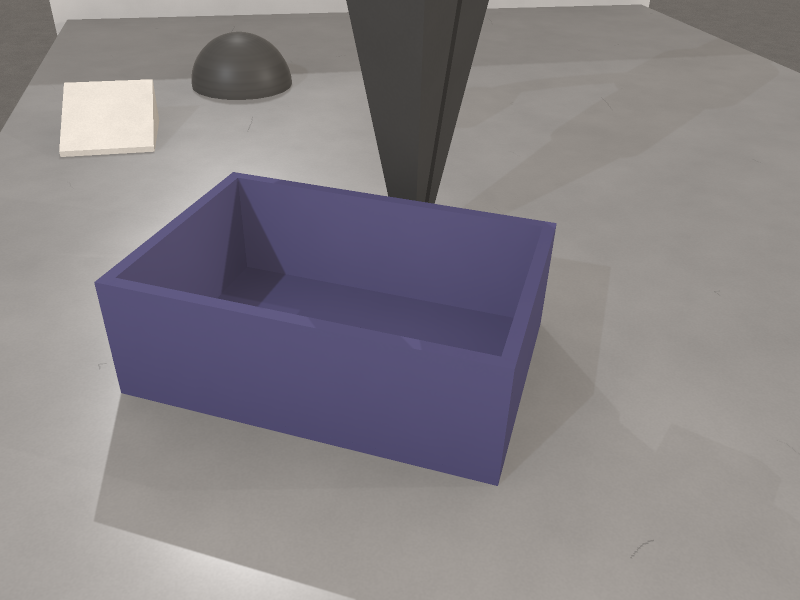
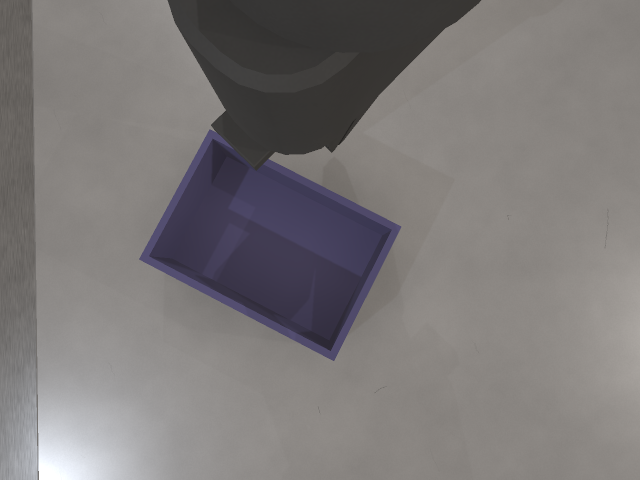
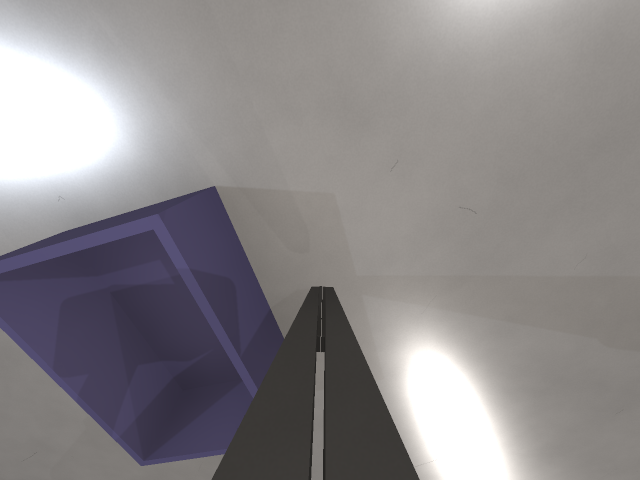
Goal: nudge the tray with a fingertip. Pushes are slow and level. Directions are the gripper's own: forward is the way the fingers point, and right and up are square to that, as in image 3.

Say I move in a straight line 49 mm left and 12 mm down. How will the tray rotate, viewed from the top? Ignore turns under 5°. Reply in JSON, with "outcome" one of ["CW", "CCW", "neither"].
{"outcome": "neither"}

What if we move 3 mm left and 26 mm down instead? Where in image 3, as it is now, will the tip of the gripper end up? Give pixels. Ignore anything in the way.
(314, 334)
